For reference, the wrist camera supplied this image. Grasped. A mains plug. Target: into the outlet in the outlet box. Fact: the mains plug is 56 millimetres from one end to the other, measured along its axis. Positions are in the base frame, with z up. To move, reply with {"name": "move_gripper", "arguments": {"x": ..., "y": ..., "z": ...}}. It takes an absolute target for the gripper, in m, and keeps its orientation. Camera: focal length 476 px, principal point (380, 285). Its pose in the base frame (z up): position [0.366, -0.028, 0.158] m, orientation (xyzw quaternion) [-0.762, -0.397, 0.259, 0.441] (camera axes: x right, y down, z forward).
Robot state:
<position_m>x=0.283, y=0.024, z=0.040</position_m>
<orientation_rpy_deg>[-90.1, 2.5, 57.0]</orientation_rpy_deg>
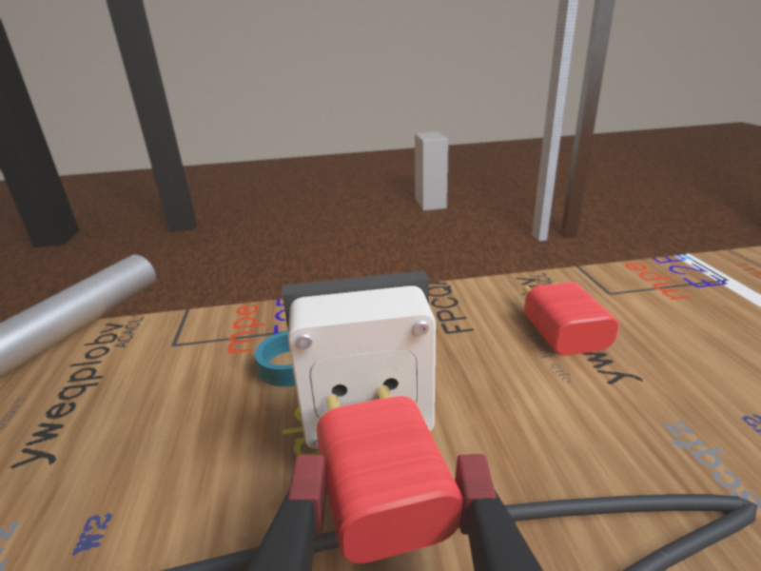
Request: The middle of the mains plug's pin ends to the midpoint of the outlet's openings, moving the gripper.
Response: {"name": "move_gripper", "arguments": {"x": 0.283, "y": 0.028, "z": 0.041}}
